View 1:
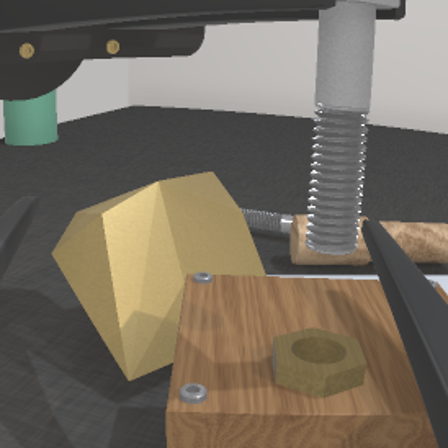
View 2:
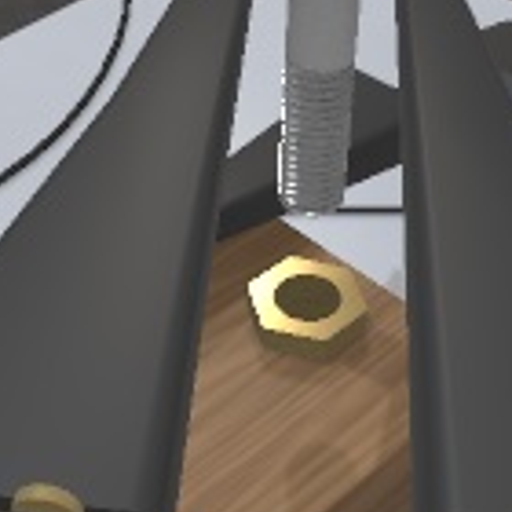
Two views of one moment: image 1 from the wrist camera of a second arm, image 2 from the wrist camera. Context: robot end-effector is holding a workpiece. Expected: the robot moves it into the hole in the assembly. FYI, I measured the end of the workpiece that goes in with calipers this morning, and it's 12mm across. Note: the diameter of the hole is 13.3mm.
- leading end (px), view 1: (330, 246)
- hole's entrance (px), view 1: (319, 350)
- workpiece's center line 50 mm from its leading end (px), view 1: (347, 15)
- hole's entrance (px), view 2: (307, 297)
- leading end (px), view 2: (311, 197)
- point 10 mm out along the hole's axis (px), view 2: (310, 259)
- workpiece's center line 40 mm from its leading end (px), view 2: (323, 4)
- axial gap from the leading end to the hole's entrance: 25.4 mm
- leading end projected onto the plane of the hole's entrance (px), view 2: (303, 298)
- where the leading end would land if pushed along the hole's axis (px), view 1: (319, 348)
